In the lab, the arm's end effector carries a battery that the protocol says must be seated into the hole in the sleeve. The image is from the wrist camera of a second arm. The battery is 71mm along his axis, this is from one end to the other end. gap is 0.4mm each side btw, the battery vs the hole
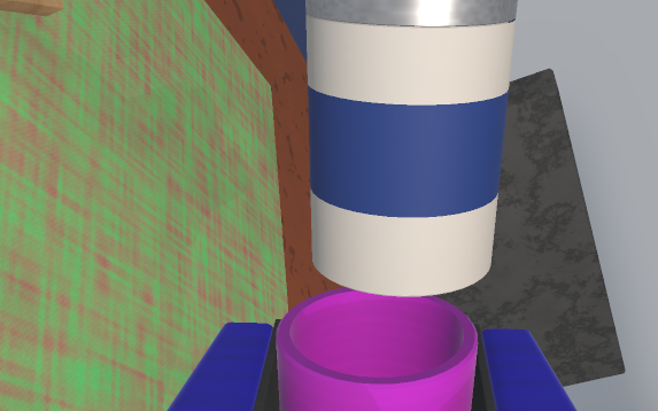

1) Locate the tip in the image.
[401, 259]

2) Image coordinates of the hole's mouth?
[377, 329]

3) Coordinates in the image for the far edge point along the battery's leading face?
[401, 228]

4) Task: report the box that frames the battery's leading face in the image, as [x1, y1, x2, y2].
[312, 228, 490, 299]

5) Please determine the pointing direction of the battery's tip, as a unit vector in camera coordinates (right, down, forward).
[-0.02, 0.87, 0.49]

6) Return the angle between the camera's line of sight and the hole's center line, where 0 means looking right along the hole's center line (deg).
60°

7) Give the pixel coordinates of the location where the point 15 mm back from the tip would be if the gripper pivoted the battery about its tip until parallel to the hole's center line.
[406, 133]

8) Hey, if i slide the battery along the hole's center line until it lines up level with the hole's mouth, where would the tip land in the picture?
[398, 332]

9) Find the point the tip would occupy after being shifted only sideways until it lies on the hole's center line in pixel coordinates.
[379, 256]

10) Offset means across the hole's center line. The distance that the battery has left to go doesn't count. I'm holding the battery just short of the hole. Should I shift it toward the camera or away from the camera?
I should shift it away from the camera.

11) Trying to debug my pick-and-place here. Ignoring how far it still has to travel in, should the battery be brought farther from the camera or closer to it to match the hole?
Farther

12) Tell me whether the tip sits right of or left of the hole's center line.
right

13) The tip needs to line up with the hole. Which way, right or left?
left

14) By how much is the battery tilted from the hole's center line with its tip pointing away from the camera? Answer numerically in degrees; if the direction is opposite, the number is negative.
-1

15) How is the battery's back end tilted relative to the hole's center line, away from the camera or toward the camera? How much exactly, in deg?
away, 1°
